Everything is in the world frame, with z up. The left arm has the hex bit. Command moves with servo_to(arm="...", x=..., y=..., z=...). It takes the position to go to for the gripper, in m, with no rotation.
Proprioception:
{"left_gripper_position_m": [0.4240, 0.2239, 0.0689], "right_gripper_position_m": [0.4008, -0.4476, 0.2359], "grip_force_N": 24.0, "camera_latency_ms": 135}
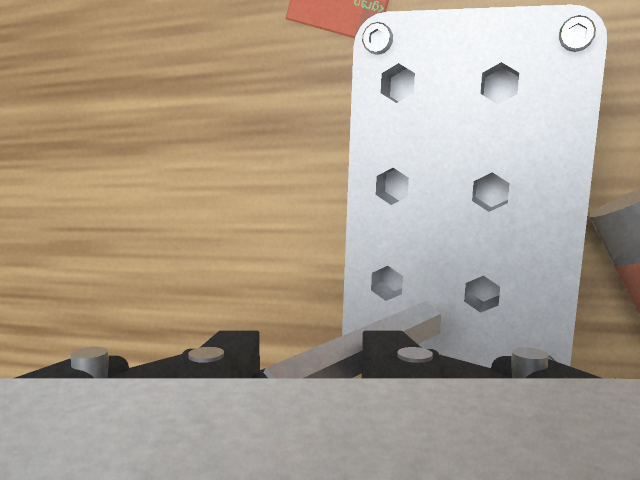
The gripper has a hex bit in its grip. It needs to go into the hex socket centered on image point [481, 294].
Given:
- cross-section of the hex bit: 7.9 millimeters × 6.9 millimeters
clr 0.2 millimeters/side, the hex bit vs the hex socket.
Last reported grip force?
24.0 N
